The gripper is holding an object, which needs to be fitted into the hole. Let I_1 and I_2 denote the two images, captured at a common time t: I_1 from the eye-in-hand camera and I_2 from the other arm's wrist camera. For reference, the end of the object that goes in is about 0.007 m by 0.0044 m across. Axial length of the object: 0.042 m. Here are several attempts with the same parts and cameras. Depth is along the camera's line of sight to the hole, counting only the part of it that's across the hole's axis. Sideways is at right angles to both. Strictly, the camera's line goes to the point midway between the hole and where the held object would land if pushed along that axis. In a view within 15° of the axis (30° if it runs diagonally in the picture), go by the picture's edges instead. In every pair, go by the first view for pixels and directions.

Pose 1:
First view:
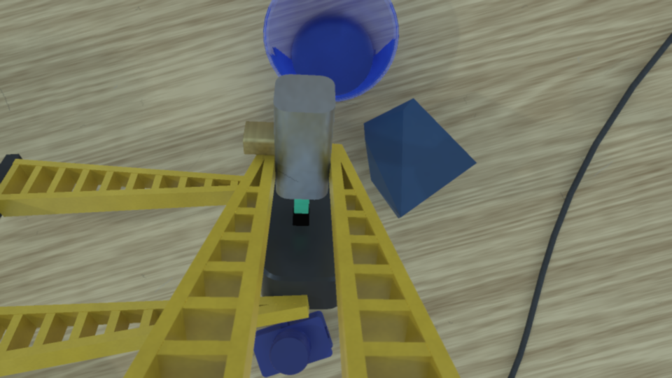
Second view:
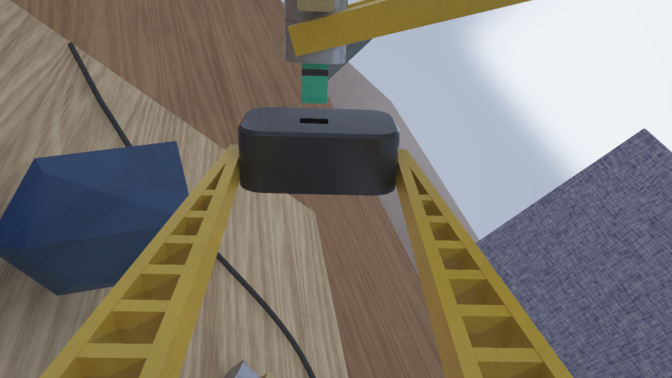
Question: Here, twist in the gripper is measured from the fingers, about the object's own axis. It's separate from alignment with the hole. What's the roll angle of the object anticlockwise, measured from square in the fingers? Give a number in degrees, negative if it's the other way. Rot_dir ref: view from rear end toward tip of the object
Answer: 0
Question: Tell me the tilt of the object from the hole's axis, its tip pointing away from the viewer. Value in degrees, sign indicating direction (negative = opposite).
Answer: 0
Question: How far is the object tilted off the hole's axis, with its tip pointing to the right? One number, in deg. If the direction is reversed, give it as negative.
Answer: 0
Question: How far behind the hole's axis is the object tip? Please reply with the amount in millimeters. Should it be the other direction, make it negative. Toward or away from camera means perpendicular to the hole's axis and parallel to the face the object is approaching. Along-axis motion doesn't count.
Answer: 0.0
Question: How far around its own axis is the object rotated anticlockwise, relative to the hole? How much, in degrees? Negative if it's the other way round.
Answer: 0
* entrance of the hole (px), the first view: (301, 216)

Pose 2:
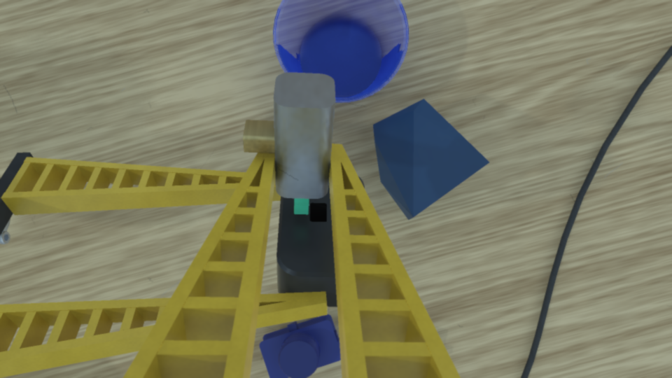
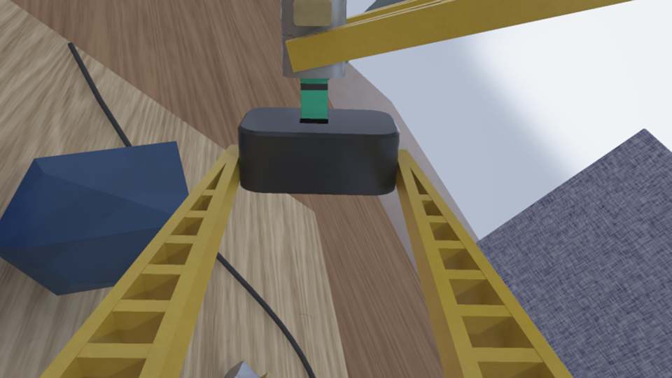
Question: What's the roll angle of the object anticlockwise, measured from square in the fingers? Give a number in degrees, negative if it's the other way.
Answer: 0
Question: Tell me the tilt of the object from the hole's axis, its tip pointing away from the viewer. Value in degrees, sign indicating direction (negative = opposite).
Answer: -1
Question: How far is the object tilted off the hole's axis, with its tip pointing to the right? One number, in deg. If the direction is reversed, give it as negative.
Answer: 0
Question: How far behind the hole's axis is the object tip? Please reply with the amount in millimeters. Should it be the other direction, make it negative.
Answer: -0.3
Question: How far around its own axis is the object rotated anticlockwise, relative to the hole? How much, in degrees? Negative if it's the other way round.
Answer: 0
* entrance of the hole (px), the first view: (318, 212)

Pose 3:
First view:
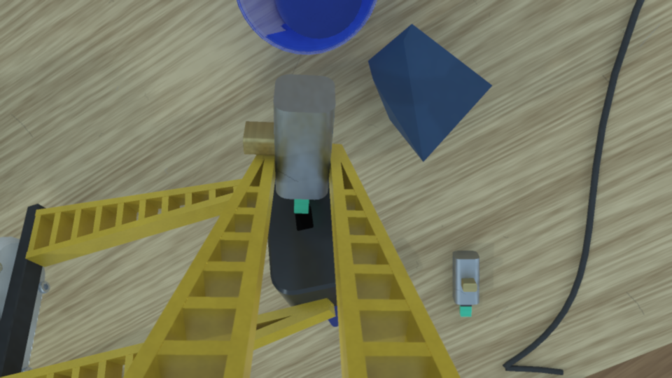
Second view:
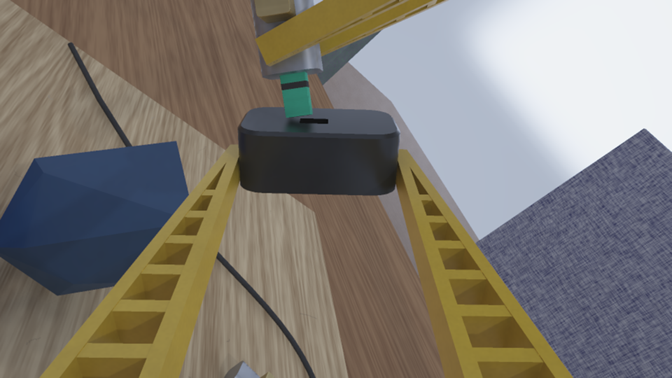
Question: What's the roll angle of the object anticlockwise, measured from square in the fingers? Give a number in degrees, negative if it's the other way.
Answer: 0
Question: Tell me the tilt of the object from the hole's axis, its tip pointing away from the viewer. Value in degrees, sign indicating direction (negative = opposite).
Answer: -5
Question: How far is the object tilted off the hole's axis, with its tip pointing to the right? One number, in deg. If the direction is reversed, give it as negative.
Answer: -18
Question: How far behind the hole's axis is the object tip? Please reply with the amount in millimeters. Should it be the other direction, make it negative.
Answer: 3.9
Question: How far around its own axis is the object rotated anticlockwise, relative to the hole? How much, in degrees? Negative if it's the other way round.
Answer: -6
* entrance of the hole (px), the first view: (304, 218)

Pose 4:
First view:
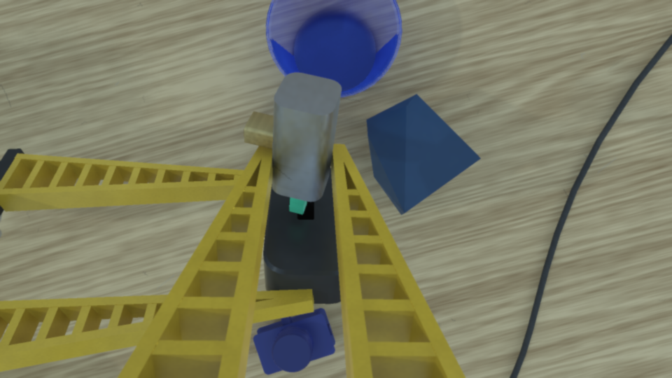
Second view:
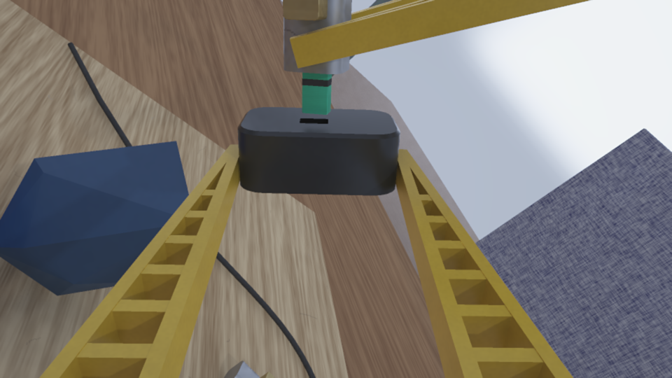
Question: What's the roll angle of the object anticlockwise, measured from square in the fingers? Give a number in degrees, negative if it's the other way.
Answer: -14
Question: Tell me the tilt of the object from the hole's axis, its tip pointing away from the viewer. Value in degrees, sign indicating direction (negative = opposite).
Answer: 0
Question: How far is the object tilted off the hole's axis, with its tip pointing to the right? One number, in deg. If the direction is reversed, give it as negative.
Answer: -2
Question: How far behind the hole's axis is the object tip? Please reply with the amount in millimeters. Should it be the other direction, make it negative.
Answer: -0.6
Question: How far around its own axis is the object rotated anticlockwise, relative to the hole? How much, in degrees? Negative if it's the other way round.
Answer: -14
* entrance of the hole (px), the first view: (305, 210)
